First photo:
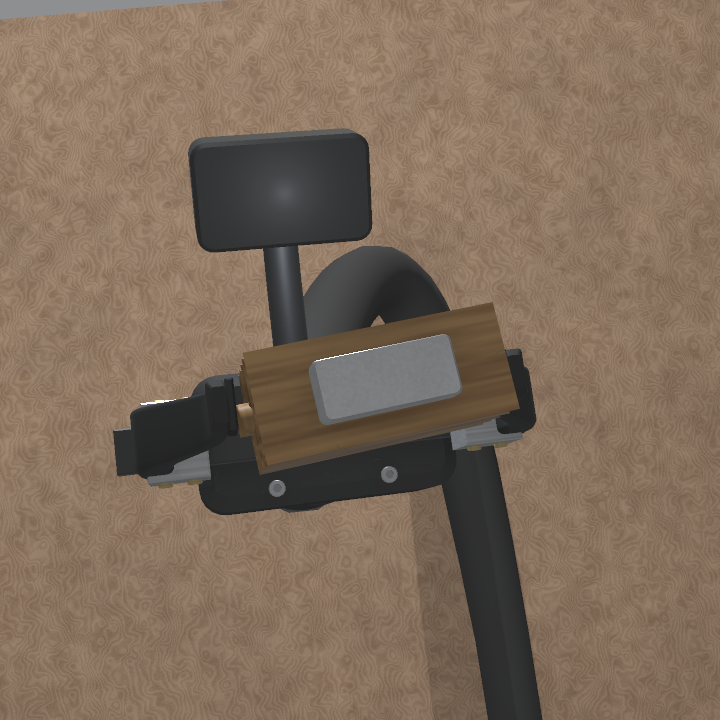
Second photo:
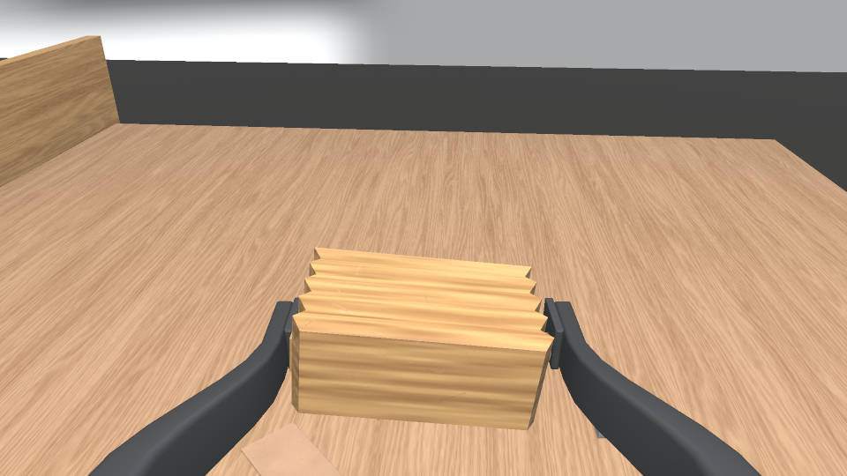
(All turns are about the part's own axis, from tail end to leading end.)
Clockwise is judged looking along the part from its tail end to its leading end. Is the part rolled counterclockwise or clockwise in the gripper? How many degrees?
Clockwise, 5.8°
